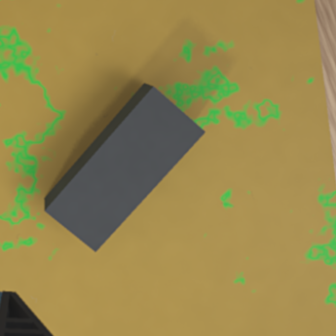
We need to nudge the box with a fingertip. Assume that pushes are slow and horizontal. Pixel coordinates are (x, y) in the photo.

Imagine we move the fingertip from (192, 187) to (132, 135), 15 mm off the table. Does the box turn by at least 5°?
Yes.
